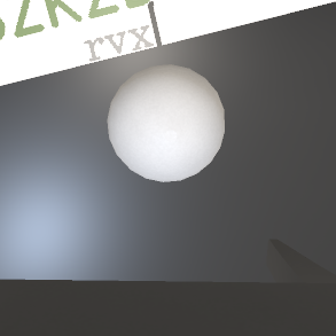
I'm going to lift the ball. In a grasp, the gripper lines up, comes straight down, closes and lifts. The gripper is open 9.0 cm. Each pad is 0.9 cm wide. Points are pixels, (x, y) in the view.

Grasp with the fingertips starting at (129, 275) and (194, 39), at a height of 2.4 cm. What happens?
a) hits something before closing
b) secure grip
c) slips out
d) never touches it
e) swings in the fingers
b
